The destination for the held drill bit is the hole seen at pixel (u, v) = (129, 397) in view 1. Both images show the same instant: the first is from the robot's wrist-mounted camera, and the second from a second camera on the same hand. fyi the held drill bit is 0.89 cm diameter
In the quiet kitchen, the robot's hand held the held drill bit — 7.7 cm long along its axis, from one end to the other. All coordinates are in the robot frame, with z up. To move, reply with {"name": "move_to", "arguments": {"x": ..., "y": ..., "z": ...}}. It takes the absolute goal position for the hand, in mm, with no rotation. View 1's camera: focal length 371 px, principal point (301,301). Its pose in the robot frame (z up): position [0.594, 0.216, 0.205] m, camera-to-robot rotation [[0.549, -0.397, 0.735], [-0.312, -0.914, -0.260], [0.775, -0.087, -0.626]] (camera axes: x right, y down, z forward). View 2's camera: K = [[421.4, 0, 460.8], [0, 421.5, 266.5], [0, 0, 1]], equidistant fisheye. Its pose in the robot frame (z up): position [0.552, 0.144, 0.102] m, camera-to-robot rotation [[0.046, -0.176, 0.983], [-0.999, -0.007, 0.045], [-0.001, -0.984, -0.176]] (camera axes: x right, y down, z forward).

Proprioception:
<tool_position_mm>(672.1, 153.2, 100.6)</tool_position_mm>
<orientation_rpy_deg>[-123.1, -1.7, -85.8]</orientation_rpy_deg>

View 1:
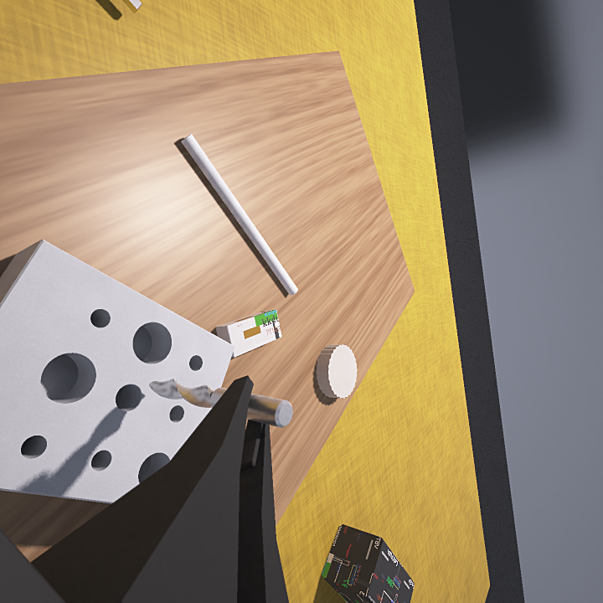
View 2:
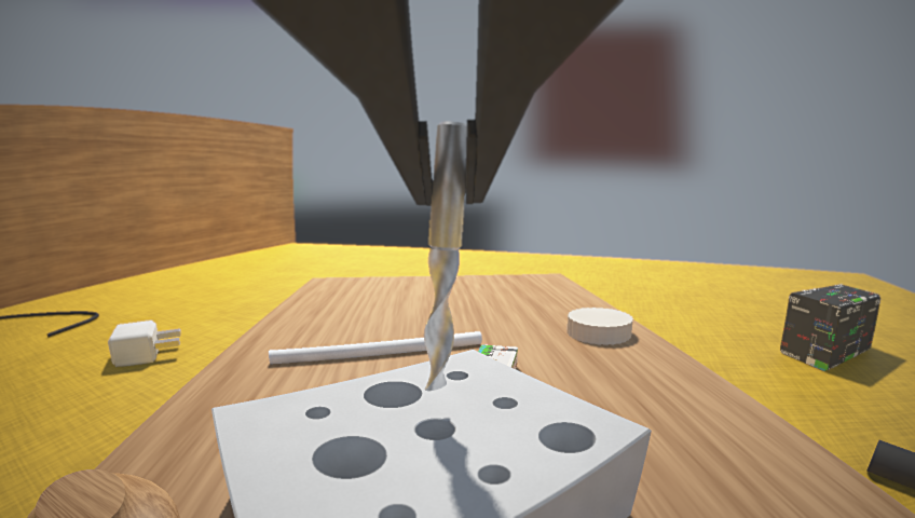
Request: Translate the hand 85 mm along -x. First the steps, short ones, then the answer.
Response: Now at (672.1, 153.2, 100.6)
Move by (-85.0, 0.0, 0.0)
x: 672.1 - 85.0 = 587.1
y: 153.2 + 0.0 = 153.2
z: 100.6 + 0.0 = 100.6
Answer: {"name": "move_to", "arguments": {"x": 587.1, "y": 153.2, "z": 100.6}}
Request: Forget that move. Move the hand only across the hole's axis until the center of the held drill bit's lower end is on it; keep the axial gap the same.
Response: {"name": "move_to", "arguments": {"x": 662.1, "y": 152.6, "z": 100.6}}
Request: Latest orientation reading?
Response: [-123.1, -1.7, -85.8]
